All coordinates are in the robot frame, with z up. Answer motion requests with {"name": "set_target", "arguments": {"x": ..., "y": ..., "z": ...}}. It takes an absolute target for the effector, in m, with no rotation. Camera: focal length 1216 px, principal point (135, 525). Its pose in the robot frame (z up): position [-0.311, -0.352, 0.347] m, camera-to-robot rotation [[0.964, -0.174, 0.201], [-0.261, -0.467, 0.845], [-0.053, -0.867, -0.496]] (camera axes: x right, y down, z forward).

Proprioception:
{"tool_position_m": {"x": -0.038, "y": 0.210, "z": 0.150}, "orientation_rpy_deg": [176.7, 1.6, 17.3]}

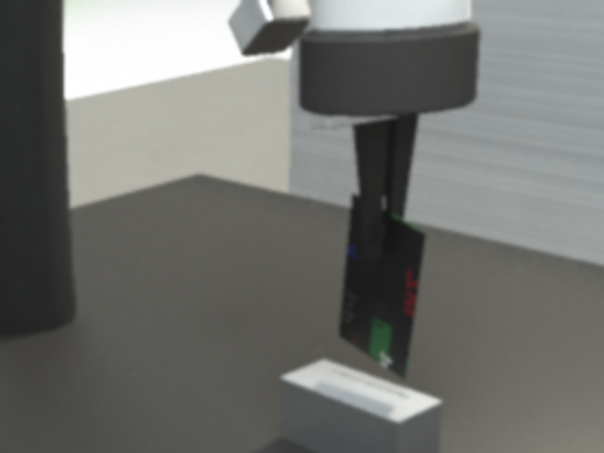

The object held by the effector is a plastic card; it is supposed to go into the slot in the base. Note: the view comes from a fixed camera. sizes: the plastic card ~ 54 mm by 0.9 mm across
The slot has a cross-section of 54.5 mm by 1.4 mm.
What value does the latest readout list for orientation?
[176.7, 1.6, 17.3]
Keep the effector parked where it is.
{"name": "set_target", "arguments": {"x": -0.038, "y": 0.210, "z": 0.150}}
